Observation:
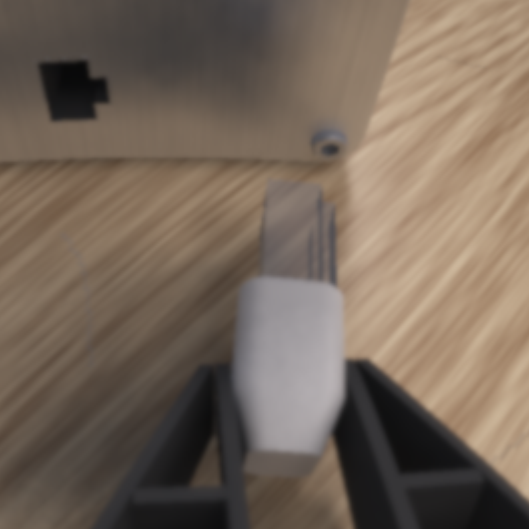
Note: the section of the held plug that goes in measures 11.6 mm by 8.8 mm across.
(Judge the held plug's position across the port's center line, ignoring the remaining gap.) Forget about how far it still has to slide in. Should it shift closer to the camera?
Yes
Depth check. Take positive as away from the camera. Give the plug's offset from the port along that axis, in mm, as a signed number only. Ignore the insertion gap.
+2.4
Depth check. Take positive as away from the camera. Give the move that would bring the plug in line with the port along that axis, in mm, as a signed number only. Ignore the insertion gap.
-2.4
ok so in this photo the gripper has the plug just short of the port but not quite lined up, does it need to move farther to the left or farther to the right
farther to the left
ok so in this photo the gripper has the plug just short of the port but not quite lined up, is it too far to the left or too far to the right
too far to the right
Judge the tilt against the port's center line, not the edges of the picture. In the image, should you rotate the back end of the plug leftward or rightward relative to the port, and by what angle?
Rightward, 5°
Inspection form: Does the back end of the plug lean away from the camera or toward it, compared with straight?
The back end leans 2° toward the camera.
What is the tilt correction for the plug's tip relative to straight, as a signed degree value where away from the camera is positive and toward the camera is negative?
-2°
